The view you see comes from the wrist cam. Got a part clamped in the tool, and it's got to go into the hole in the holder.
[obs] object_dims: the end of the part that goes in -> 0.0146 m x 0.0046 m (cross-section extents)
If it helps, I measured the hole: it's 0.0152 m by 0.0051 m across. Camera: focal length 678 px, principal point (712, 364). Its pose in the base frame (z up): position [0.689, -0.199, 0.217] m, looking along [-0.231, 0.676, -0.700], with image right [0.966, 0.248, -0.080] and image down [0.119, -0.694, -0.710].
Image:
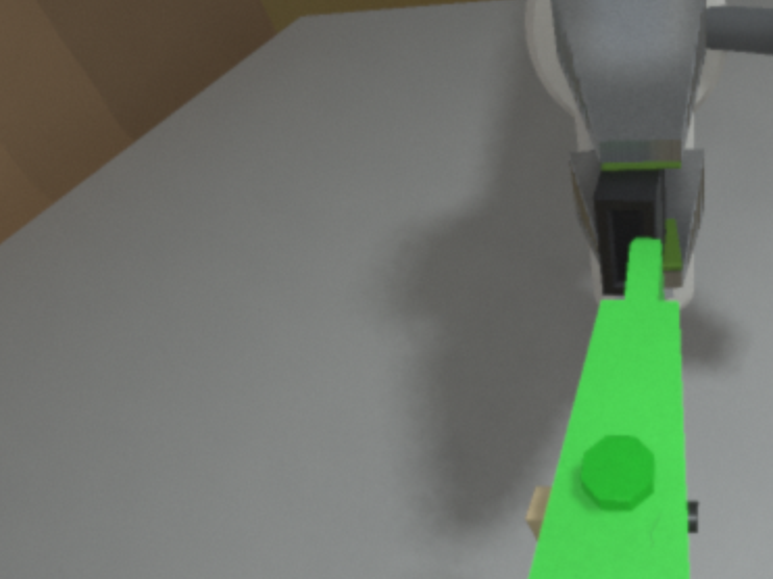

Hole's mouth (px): (627, 250)
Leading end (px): (649, 266)
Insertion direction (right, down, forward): [0.00, -0.64, 0.76]
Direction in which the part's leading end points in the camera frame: [0.01, -0.82, 0.58]
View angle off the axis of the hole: 31.4°
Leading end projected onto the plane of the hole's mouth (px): (657, 211)
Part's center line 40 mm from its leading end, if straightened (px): (623, 452)
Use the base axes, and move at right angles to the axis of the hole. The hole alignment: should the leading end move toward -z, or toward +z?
-z
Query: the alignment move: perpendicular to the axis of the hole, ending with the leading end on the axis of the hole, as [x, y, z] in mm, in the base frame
[-6.3, -2.2, -7.6]
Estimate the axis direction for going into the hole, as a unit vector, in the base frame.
[-0.25, 0.97, -0.08]
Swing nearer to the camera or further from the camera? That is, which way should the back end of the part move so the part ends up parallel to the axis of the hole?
Nearer
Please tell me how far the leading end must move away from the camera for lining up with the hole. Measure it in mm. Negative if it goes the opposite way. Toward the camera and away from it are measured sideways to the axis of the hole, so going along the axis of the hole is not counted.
9
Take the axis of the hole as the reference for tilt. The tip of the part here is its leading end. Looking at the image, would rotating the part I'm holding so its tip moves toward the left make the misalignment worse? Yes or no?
Yes
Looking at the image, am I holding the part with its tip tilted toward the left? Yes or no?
Yes
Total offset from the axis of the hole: 10 mm
